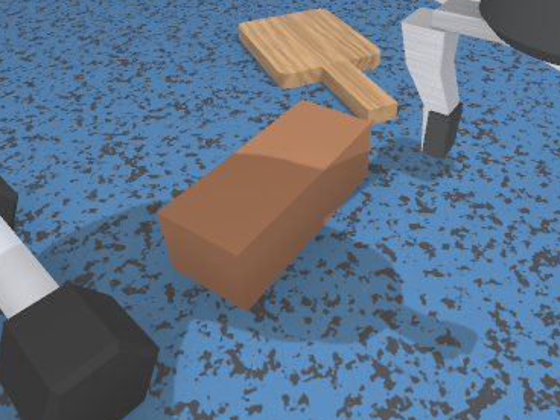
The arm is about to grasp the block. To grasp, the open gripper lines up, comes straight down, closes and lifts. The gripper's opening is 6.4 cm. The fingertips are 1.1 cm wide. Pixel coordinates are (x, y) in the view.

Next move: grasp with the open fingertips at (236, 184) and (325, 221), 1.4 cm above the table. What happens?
It's held firmly, and lifts cleanly.
